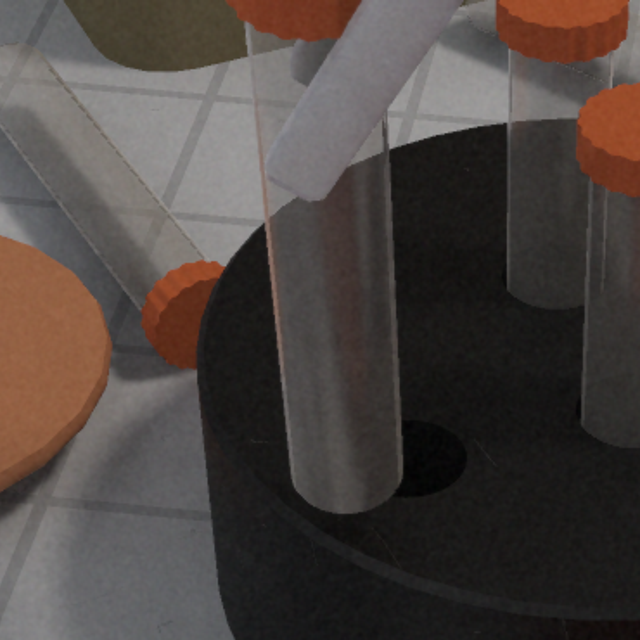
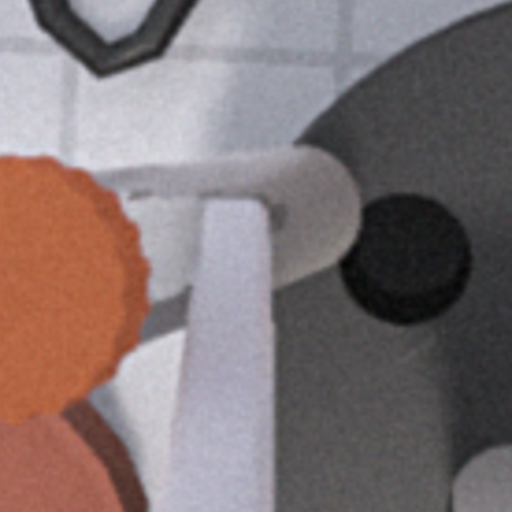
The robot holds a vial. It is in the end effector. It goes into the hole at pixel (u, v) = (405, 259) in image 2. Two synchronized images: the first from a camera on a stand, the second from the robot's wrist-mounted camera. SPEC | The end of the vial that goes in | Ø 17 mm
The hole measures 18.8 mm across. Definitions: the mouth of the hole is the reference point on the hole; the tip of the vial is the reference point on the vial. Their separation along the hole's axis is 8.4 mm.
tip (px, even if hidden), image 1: x=347, y=473
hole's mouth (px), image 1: x=408, y=458
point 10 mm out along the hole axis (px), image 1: x=406, y=410
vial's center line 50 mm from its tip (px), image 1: x=330, y=242
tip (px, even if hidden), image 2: x=300, y=208
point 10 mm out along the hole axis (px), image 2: x=403, y=265
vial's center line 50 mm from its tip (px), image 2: x=189, y=238
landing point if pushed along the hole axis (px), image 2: x=304, y=205
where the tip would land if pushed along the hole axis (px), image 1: x=349, y=514
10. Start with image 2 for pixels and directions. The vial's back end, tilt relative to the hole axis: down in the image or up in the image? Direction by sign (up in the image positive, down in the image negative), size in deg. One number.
-1
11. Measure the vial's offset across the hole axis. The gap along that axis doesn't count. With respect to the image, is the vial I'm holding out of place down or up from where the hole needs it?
up
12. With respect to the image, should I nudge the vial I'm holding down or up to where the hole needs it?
down
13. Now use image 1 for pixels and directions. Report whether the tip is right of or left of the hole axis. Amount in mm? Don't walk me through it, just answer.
left, 9 mm
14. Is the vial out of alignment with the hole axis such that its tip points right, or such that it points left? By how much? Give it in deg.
right, 1°
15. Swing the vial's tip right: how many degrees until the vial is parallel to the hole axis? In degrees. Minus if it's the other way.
-1
